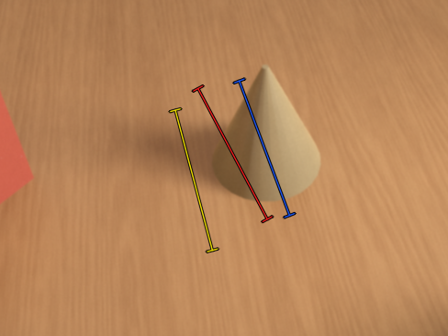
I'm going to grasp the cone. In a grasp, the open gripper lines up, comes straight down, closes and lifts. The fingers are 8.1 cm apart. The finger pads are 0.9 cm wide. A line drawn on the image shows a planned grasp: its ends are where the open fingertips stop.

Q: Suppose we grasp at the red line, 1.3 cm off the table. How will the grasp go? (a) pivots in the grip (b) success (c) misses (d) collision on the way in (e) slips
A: e
